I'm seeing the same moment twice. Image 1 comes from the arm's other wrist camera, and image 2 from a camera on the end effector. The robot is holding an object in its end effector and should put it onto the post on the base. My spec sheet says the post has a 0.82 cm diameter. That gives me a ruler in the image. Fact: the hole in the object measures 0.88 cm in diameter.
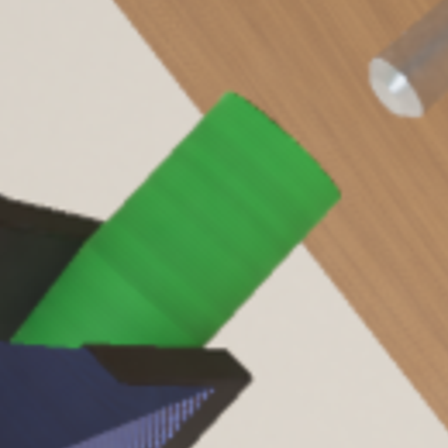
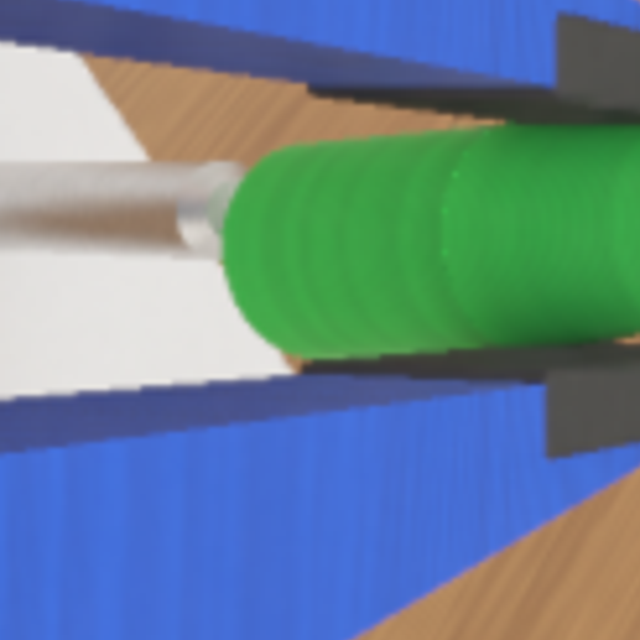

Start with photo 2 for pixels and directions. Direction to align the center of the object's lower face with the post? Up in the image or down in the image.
Up

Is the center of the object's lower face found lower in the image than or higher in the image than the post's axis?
Lower

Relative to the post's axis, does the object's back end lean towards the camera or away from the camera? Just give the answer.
Away

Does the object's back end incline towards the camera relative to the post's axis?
No

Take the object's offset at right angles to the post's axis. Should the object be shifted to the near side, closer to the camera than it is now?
No

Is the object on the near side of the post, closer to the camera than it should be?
Yes

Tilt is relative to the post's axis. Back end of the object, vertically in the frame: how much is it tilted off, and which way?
4°, up

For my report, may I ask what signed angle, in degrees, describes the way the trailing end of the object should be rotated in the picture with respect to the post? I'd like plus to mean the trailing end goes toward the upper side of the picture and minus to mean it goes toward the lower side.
-4°
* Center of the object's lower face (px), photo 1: (285,144)
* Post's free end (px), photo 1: (386,96)
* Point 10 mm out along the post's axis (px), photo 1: (319,154)
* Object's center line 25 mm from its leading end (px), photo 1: (126,316)
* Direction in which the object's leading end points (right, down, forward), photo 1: [0.66, -0.74, 0.08]
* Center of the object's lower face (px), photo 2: (311,250)
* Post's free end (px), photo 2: (236,211)
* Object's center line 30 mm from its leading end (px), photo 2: (616,231)
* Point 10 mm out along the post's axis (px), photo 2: (309,212)
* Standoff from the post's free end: 12 mm
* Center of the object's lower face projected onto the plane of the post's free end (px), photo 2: (221,247)
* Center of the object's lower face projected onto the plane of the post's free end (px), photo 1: (367,73)

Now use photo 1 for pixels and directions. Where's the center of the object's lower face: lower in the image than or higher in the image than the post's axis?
Higher

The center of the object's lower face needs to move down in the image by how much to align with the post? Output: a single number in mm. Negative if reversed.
3
